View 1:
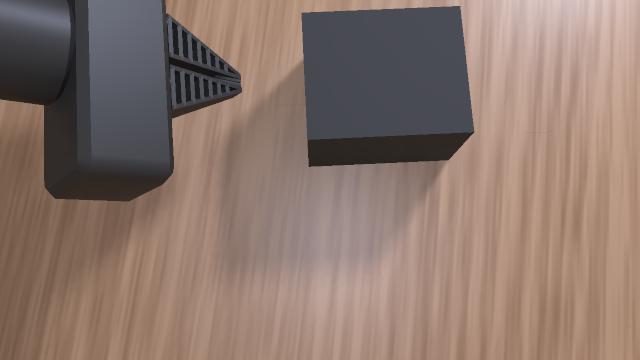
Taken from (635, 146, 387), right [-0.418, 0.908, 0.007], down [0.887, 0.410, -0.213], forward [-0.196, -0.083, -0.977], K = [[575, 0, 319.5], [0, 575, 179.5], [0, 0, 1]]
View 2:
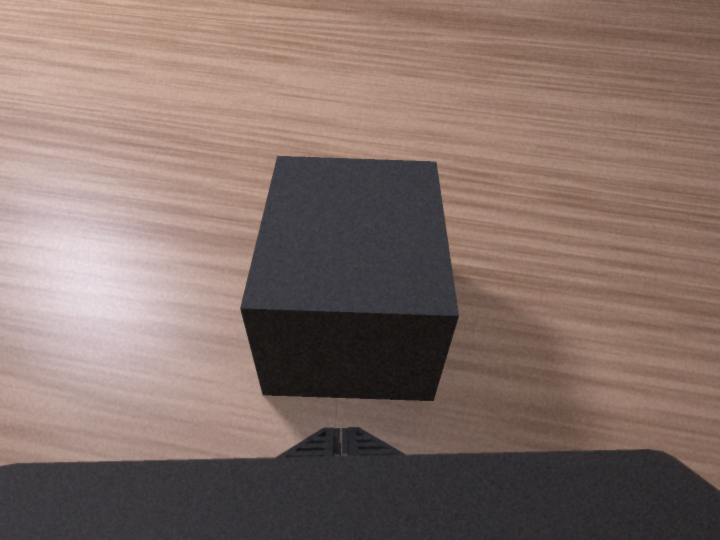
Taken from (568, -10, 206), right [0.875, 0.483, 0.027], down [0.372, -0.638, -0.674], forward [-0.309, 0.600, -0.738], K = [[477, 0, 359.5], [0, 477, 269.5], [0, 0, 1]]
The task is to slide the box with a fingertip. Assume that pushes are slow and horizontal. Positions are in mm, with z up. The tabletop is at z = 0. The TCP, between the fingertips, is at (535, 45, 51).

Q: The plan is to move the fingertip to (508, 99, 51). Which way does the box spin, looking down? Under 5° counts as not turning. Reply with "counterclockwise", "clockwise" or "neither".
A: neither

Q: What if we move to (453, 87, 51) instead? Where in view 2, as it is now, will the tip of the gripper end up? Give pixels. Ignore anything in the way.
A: (228, 269)

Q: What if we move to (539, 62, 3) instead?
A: (369, 458)
